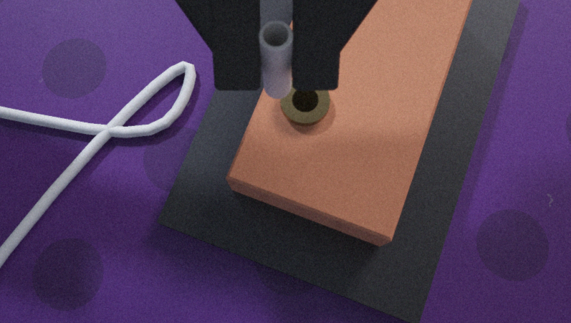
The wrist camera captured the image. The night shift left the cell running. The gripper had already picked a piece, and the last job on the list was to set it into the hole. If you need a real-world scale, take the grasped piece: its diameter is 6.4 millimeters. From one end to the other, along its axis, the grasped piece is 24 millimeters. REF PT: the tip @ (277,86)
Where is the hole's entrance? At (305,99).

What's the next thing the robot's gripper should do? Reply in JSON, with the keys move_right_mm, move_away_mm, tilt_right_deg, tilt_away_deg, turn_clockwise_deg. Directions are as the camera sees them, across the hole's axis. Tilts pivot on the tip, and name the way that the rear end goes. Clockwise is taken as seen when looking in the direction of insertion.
{"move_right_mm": 6.9, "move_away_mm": 2.3, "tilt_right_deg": 0, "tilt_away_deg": 0, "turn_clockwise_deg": 0}
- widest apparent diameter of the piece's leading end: 27 px
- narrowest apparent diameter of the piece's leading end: 25 px
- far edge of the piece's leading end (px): (278,73)
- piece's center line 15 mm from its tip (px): (276,57)
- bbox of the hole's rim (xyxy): [291, 87, 318, 112]
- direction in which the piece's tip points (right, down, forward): [0.02, 0.23, 0.97]
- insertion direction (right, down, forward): [0.02, 0.23, 0.97]
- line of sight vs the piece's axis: 23°
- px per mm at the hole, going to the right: 3.9
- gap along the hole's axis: 14 mm
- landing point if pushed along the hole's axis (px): (278,107)
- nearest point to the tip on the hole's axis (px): (307,77)
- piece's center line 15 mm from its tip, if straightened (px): (276,57)
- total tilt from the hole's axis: 0°
